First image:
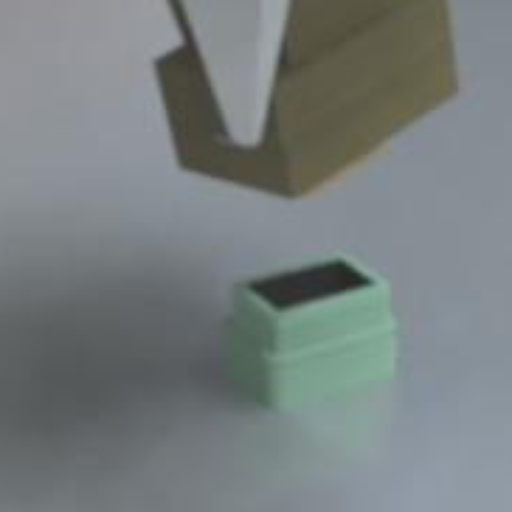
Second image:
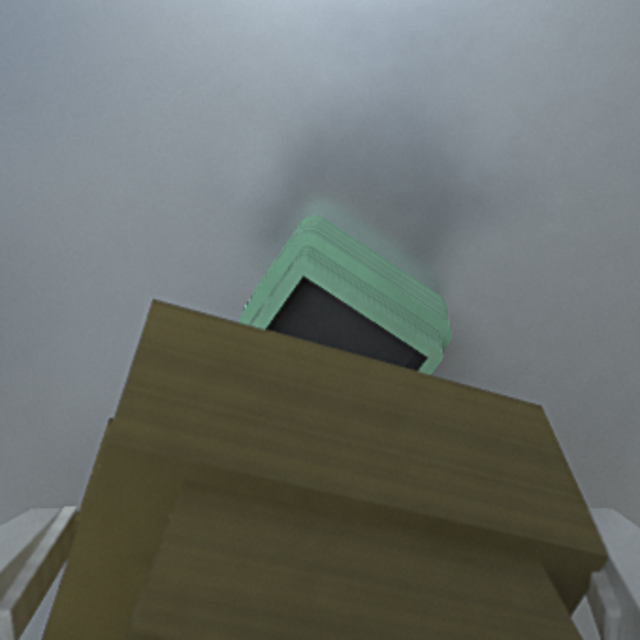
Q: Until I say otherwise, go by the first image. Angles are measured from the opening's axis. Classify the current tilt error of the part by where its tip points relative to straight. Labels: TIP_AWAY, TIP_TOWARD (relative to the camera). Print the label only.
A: TIP_AWAY
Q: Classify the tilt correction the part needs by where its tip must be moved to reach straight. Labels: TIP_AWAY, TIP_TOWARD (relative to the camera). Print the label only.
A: TIP_TOWARD
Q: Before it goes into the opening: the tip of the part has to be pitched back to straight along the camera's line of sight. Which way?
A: Toward the lens
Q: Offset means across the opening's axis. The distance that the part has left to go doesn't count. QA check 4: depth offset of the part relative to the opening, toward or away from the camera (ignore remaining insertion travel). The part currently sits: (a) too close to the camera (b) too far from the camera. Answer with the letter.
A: b
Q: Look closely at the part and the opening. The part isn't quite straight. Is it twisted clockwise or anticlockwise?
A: anticlockwise
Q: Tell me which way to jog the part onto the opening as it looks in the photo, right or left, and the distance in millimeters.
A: Left, 2.3 millimeters
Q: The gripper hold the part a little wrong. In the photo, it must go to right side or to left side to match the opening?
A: Left side
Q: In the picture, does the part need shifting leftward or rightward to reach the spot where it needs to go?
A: It needs shifting leftward.
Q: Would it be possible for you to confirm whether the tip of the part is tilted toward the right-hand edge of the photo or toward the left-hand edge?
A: It is tilted toward the right-hand edge.
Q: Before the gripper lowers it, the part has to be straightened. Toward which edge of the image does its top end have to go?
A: Right
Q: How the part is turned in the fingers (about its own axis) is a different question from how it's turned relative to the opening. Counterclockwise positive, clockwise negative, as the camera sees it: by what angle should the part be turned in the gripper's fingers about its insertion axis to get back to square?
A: 22°
